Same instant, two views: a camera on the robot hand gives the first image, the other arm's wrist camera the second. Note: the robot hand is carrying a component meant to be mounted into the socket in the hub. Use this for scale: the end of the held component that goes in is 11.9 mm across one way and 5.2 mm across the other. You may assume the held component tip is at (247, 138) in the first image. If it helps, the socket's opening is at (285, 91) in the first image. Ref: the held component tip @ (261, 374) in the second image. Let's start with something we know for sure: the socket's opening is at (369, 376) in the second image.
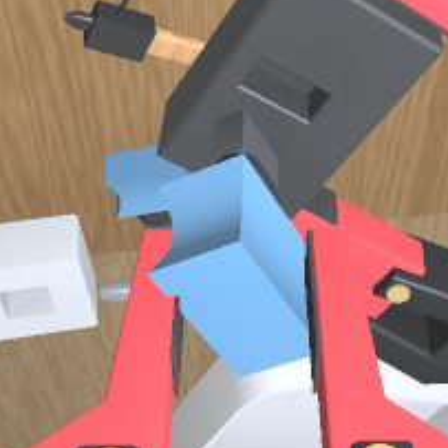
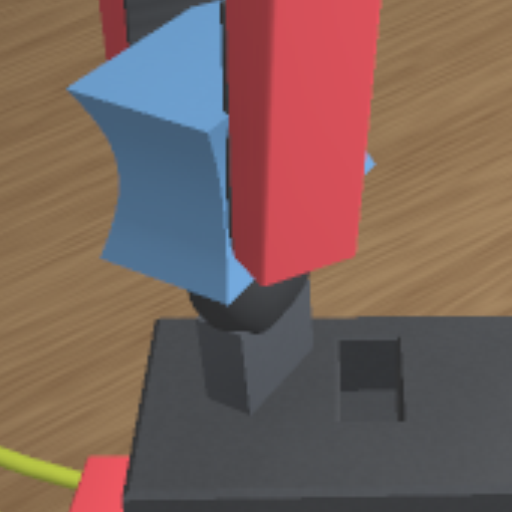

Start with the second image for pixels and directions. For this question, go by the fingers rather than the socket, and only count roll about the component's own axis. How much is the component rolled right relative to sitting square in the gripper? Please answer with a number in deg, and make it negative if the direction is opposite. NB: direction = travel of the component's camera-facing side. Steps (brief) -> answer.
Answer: Across its tip, its midline runs from (241, 366) to (281, 382)
Square in the fingers, that would run from (250, 361) to (273, 387)
So it's rolled about 28° right
=> 28
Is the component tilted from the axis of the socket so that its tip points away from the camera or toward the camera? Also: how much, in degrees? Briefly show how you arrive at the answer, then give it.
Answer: If it were straight, the component would be seen about 50° from end-on
It's seen about 48° from end-on
Its rear end leans 50 - 48 = 2° toward the camera, so its tip points away from the camera
=> 2° away
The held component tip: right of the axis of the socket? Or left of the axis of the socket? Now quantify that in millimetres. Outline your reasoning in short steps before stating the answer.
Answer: Tip at (261, 374), socket at (369, 376)
Gap along the axis ≈ 0.3 mm
Pushed straight in, it lands at (261, 376)
Its miss has a component of 107.1 px left
Scale that way ≈ 9.71 px/mm
Offset = 107.1 / 9.71 = 11.0 mm
=> 11.0 mm left
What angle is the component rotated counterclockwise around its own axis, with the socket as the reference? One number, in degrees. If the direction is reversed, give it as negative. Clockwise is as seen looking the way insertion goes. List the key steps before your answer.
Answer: Across its tip, its midline runs from (241, 366) to (281, 382)
Matched to the socket, that would run from (237, 374) to (285, 373)
So it's rolled about 31° clockwise
=> -31
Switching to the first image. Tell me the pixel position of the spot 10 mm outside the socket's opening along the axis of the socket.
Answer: (285, 130)
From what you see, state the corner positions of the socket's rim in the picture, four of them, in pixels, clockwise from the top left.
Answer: (261, 58), (330, 96), (308, 122), (240, 86)
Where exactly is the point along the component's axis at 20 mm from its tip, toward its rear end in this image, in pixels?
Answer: (243, 225)
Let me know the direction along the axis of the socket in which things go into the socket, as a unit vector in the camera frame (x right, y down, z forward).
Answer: [0.00, -0.65, 0.76]
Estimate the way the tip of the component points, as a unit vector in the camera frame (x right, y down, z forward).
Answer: [-0.01, -0.67, 0.74]
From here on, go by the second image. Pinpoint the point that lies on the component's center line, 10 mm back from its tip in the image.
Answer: (254, 298)
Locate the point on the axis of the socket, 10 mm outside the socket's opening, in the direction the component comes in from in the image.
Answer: (369, 299)
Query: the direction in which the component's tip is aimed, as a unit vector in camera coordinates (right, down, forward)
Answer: [-0.02, 0.74, 0.67]
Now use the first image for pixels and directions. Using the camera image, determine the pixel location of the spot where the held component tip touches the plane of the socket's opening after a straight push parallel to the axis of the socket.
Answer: (247, 137)
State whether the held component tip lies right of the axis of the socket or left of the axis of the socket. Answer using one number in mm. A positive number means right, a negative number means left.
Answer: -5.8
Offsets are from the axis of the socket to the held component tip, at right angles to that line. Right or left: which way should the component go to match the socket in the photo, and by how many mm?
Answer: Right, 5.8 mm
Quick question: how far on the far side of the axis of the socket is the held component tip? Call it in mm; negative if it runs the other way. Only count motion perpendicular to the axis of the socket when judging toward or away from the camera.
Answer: 9.4
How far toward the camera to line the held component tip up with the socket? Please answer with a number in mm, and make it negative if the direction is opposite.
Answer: 9.4
